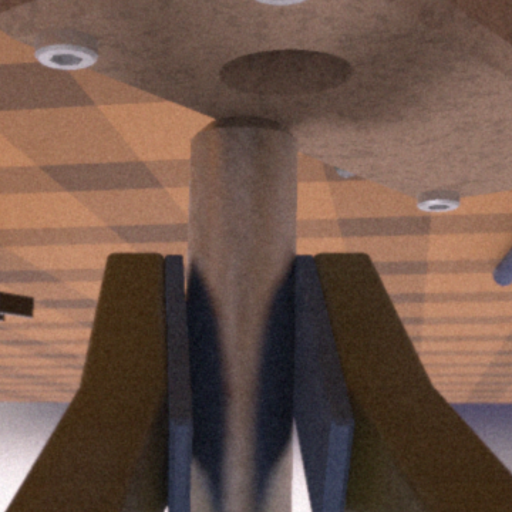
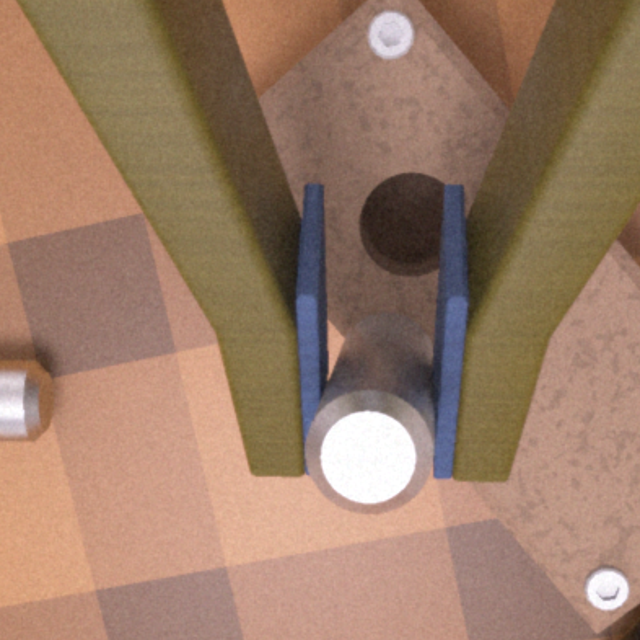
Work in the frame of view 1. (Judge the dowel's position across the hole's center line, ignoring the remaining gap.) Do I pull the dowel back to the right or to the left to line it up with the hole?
right
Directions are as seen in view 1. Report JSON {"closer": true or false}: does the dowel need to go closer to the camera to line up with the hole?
{"closer": true}
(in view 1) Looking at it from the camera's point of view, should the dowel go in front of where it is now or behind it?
front
